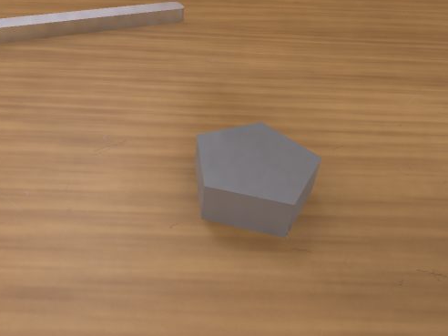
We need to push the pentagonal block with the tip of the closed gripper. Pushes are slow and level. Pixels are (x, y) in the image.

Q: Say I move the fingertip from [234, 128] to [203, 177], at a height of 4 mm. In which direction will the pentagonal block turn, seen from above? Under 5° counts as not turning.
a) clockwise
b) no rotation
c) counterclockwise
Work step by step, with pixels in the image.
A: In the image, it goes mostly down.
The center of mass is at [252, 174]. Projected to the push's height, it's at [251, 180].
The push's line passes left of the center of mass.
Pushing down, left of the center of mass, turns it counterclockwise.
Answer: c
